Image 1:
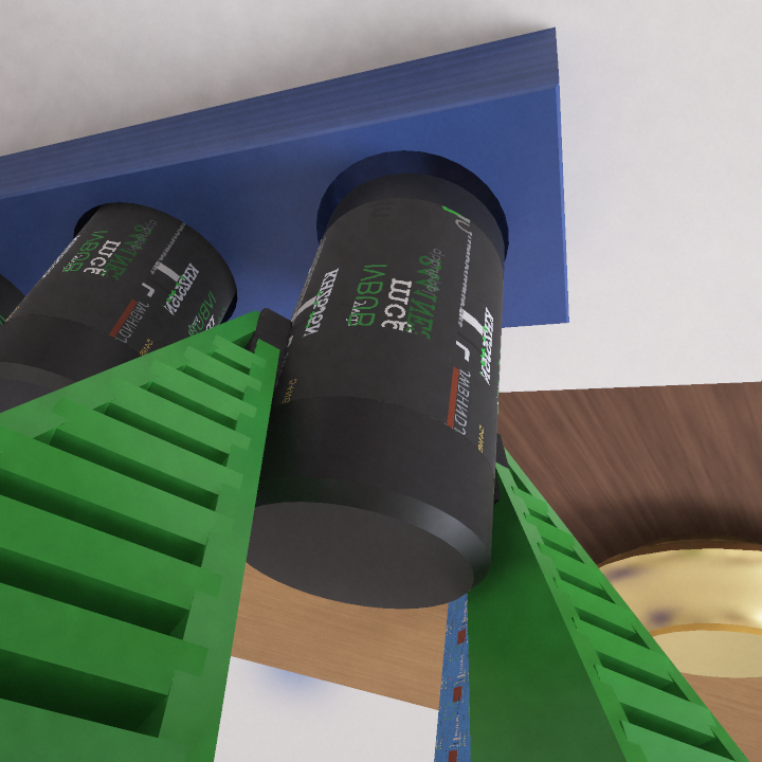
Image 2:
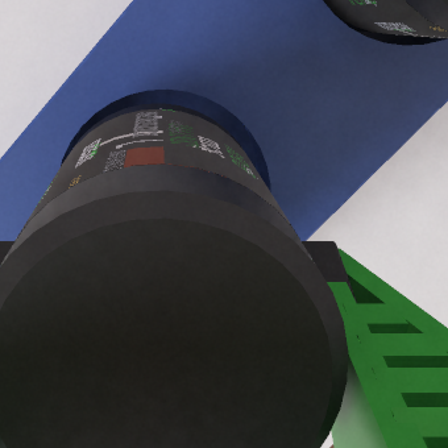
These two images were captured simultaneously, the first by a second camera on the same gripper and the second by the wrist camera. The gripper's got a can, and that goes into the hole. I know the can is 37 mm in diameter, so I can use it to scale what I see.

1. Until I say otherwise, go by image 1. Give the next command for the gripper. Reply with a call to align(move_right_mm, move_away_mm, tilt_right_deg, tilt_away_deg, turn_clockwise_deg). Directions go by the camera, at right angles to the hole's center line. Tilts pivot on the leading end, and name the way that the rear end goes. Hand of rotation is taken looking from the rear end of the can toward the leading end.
align(-1.1, -0.3, 0, 0, 0)
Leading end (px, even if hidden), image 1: [414, 250]
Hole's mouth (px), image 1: [410, 242]
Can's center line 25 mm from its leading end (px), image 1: [396, 335]
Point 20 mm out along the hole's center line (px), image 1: [396, 306]
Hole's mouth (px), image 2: [163, 198]
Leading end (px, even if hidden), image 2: [157, 202]
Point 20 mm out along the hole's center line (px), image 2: [164, 228]
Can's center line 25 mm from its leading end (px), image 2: [157, 244]
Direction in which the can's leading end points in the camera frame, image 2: [0.00, -0.32, 0.95]
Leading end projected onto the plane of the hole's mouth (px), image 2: [157, 199]
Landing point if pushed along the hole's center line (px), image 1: [415, 244]
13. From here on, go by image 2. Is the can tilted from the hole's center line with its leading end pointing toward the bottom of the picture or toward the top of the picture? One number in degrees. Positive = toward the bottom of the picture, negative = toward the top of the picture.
0
